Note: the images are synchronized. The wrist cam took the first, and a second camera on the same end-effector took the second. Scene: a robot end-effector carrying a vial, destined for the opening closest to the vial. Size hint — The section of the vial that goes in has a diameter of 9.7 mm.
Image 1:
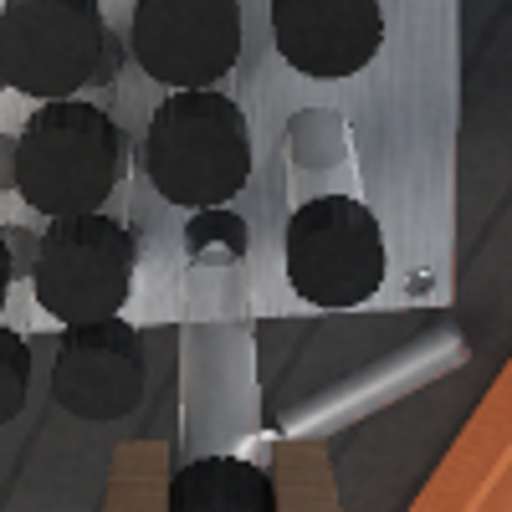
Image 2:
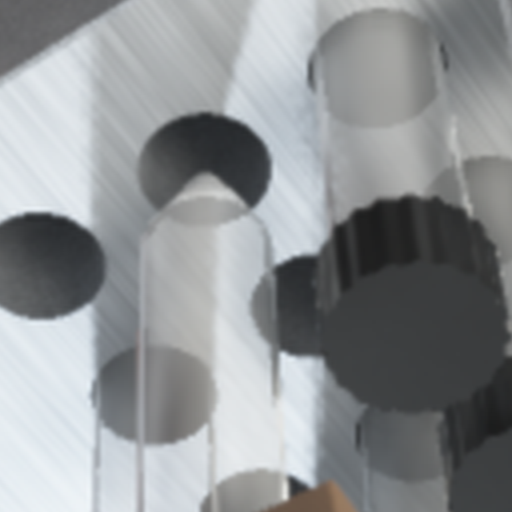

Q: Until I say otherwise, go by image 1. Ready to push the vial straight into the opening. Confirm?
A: Yes. It's lined up and straight, so push it straight in.
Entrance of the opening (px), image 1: [216, 238]
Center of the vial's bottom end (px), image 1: [216, 246]
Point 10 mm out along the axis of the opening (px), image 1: [216, 275]
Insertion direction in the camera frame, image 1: [0.00, -0.57, 0.82]
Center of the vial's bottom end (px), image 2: [205, 187]
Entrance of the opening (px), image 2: [204, 170]
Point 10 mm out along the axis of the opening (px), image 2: [206, 244]
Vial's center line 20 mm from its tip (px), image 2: [208, 344]
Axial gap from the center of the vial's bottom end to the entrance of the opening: 2 mm
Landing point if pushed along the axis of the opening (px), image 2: [204, 170]
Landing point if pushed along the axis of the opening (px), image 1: [216, 238]
